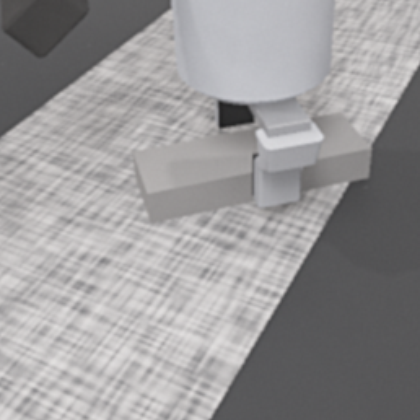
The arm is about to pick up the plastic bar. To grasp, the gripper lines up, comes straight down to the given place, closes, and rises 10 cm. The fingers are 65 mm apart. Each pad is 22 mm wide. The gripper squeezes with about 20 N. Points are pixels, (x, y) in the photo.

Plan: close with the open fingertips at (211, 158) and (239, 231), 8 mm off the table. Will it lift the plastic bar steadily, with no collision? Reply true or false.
false
